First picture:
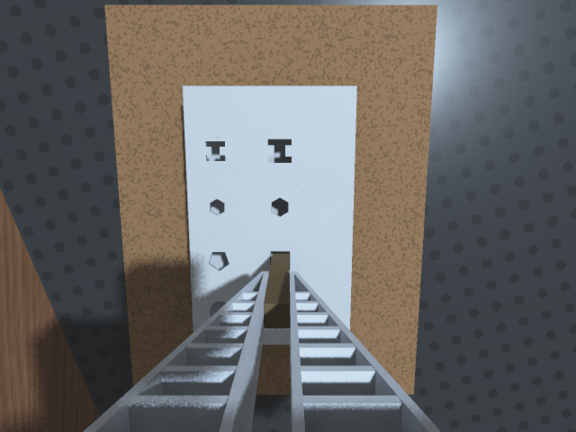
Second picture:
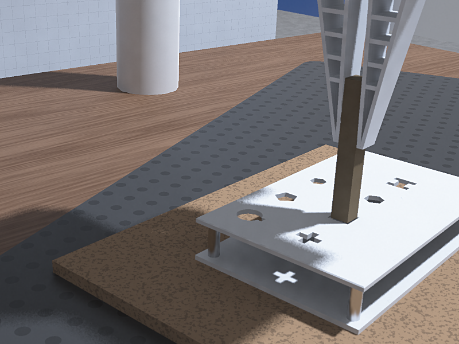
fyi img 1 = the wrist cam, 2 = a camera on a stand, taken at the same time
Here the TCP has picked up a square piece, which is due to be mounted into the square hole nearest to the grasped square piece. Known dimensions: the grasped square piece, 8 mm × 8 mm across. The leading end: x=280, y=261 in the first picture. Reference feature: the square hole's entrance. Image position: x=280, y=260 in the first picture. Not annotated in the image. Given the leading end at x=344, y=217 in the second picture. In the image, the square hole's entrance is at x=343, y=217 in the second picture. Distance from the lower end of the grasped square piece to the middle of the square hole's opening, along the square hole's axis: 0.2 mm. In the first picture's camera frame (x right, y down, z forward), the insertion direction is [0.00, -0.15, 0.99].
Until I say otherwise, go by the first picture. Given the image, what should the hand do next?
It's lined up and straight, so guide it straight in.
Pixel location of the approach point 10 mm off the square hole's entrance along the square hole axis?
x=279, y=267
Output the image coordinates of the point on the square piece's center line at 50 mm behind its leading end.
x=277, y=303
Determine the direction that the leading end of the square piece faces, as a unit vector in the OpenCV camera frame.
[0.00, -0.15, 0.99]
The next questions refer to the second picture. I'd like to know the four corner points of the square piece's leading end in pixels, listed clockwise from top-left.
x=330, y=217, x=340, y=211, x=357, y=217, x=347, y=223
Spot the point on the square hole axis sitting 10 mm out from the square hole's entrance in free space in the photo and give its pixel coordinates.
x=346, y=195
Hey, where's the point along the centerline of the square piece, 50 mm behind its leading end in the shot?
x=356, y=101
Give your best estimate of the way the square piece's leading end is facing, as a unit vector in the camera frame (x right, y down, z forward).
[-0.04, 0.93, 0.37]
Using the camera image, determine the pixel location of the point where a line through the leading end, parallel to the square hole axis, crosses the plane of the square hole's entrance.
x=343, y=217
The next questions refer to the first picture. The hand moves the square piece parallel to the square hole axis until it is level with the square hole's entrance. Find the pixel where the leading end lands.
x=280, y=261
